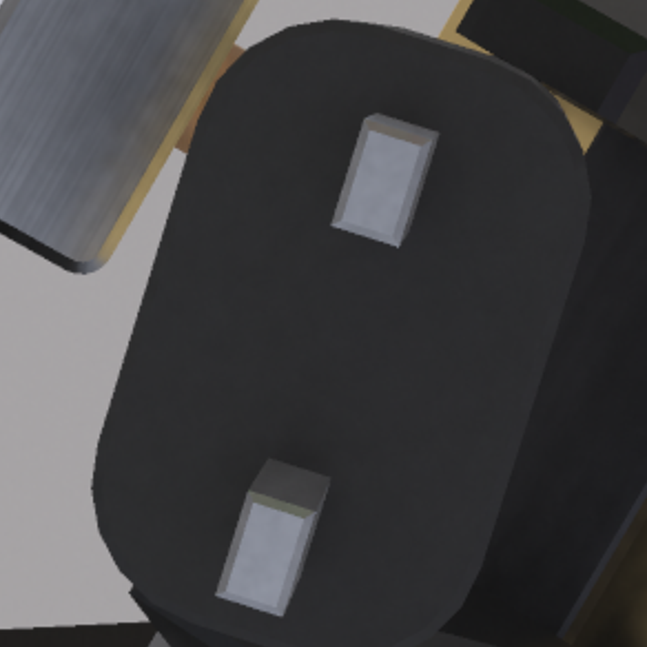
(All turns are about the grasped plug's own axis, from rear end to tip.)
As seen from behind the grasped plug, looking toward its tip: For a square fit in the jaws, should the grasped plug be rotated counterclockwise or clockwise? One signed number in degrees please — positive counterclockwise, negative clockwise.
12.8
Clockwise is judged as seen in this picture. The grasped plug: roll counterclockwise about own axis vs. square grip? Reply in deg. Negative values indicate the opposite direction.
12.8
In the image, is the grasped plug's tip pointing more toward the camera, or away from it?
Toward
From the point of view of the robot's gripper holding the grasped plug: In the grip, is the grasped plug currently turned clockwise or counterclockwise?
Clockwise
